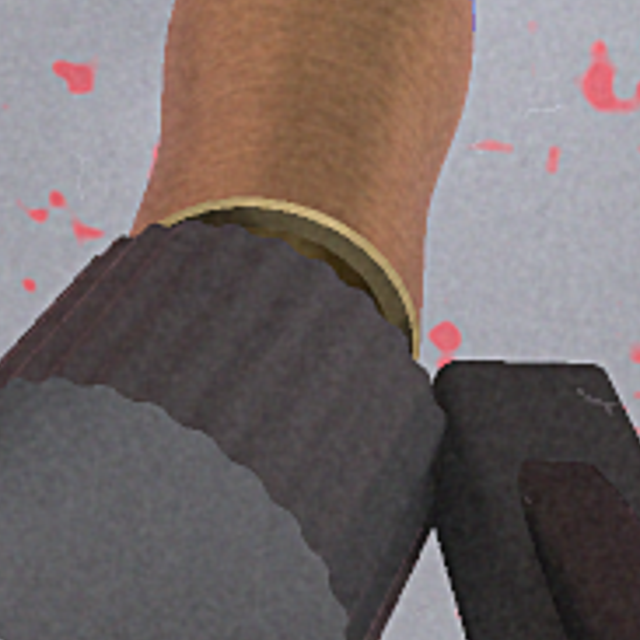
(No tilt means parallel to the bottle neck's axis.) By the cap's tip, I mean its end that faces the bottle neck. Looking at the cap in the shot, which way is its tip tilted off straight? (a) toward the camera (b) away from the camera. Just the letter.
a
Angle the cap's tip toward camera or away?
away
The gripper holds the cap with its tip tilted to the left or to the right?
The tip is tilted to the right.
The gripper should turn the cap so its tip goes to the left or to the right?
So the tip goes to the left.
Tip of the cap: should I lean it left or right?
Left.
